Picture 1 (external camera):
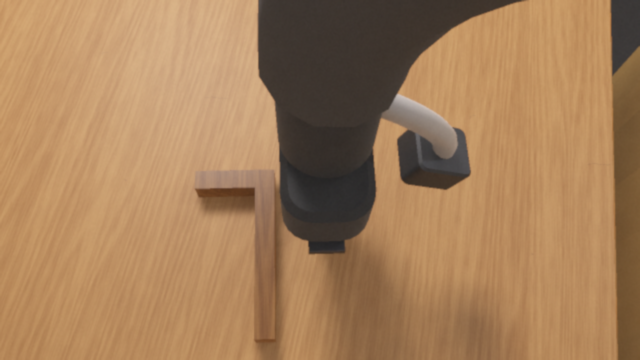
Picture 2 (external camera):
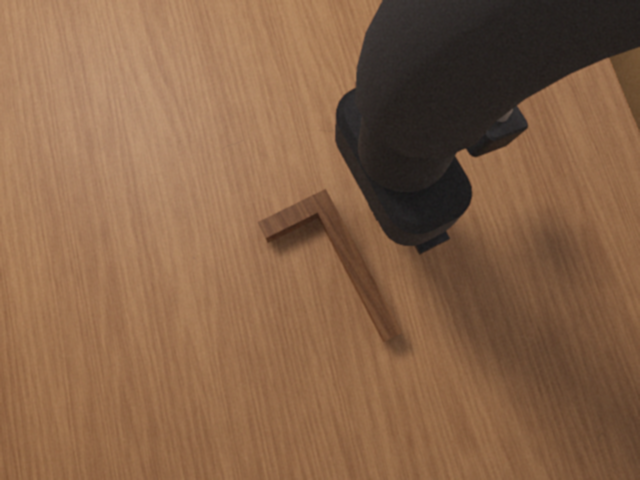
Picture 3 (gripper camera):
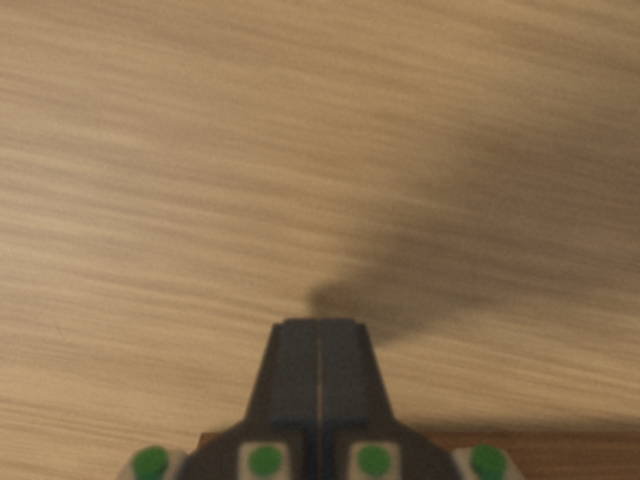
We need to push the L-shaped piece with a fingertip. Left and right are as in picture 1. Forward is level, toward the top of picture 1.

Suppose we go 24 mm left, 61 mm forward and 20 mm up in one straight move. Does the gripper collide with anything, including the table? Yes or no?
No
